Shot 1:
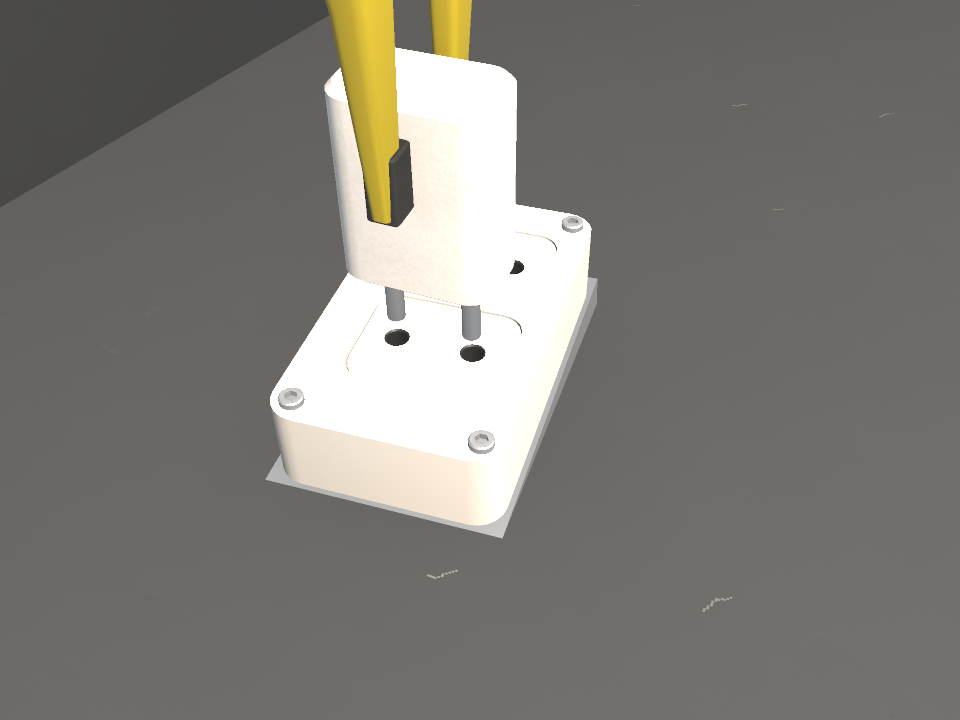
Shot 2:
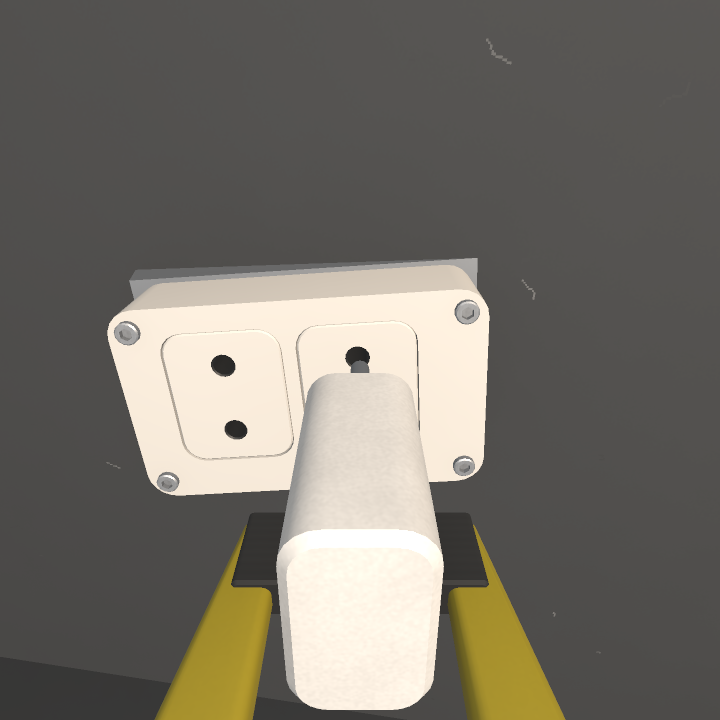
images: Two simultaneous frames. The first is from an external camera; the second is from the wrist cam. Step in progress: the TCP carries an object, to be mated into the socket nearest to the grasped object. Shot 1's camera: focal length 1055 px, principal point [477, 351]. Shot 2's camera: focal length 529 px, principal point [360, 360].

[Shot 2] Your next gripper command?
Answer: Turn the object 4° counterclockwise, as seen from its rear end. Then push it straight in.
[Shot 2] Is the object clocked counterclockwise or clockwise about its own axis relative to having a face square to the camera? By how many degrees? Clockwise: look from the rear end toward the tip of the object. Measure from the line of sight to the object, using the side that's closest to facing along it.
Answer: 0°
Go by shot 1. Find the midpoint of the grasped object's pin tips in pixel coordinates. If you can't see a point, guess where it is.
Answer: [433, 326]
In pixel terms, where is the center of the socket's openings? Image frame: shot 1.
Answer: [434, 345]
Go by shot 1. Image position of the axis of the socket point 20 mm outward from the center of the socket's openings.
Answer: [431, 279]
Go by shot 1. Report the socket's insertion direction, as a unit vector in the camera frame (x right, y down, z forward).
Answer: [0.01, 0.73, 0.68]
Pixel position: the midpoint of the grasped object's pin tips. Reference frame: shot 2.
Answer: [360, 402]
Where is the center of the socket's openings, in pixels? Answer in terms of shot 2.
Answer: [360, 391]
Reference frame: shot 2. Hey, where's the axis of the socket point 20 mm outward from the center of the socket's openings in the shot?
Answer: [360, 434]
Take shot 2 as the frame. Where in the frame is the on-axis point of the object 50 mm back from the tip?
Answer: [360, 557]
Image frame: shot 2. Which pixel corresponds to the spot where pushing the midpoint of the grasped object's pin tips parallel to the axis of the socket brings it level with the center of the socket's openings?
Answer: [360, 391]
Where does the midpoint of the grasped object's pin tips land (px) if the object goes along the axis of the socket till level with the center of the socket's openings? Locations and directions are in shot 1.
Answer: [434, 345]
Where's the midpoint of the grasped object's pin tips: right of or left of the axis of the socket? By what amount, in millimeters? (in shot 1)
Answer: 0.0 mm
